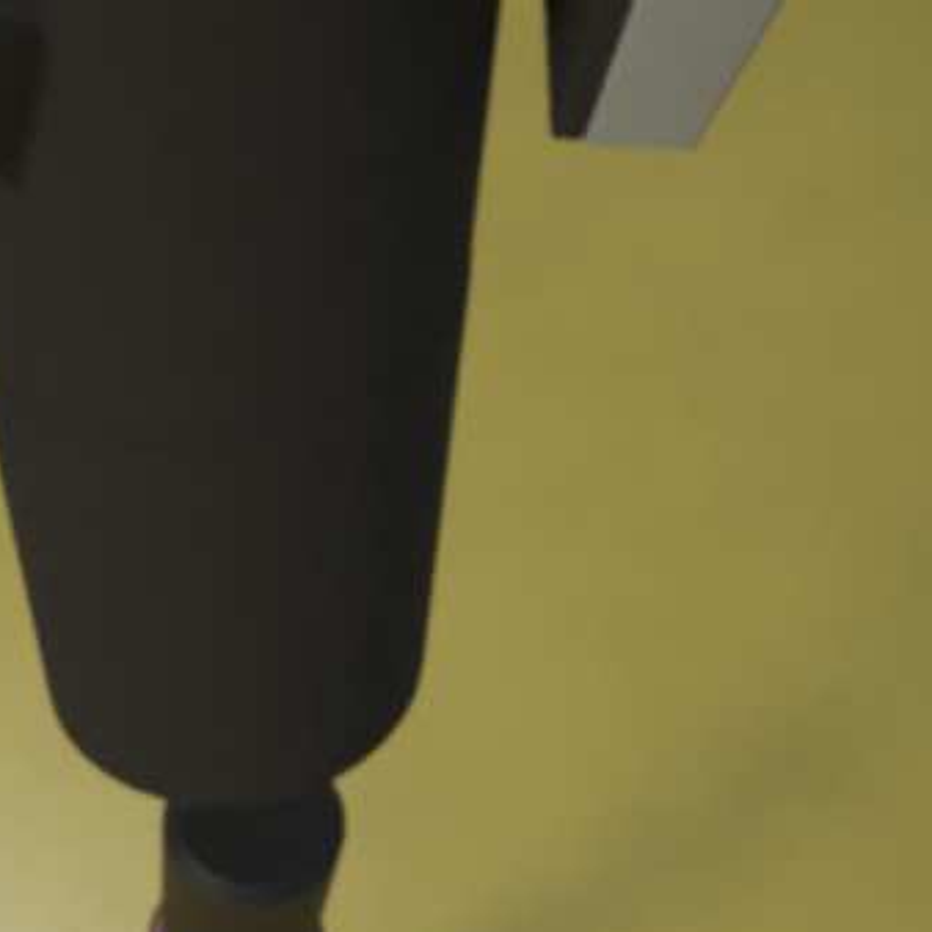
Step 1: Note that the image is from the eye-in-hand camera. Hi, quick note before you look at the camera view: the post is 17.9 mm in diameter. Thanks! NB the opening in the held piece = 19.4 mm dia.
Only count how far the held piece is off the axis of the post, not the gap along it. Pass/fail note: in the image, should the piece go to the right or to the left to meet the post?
To the right
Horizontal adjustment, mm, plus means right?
3.6 mm
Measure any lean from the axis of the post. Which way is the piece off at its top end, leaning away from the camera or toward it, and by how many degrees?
Away from the camera, 9.2°
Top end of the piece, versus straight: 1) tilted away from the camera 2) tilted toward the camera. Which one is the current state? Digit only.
1
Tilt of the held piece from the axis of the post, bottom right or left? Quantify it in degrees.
5.7 degrees right
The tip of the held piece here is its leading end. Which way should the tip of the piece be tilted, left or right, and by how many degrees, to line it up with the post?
Left, 5.7 degrees
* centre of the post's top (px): (254, 815)
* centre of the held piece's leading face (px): (231, 656)
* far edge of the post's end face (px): (262, 748)
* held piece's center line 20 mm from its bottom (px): (220, 452)
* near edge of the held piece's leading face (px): (208, 809)
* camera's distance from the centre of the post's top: 14.1 cm
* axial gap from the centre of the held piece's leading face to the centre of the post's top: 28.4 mm
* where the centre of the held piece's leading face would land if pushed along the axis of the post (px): (217, 813)
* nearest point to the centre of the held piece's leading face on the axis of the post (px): (277, 658)
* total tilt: 10.8 degrees
